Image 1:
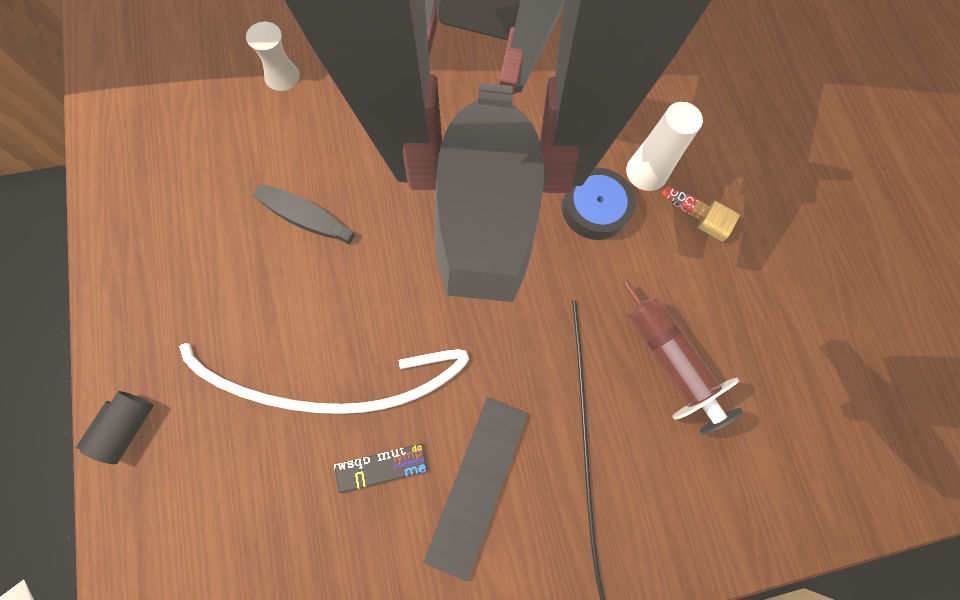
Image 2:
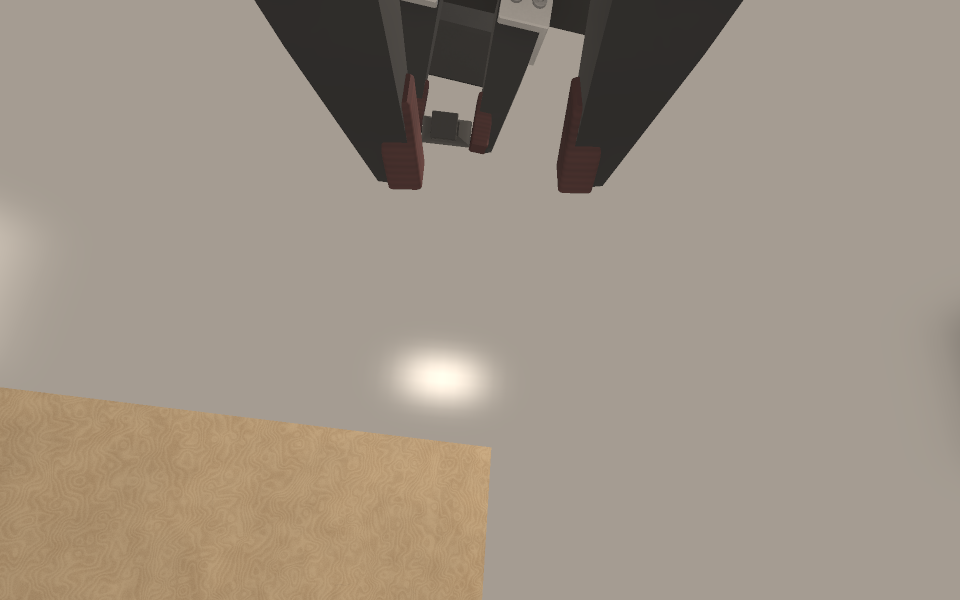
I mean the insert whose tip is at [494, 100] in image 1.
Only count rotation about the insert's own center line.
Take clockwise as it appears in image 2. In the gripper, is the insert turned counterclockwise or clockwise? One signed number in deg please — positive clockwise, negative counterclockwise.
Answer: -5
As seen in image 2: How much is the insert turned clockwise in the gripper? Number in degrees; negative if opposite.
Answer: -5
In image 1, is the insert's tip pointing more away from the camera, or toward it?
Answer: away
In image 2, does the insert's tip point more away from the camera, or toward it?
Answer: toward
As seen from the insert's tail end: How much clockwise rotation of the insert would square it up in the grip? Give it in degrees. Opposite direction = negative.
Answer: -5
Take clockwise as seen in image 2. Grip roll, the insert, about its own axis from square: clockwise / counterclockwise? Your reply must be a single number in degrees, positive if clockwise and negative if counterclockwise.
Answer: -5
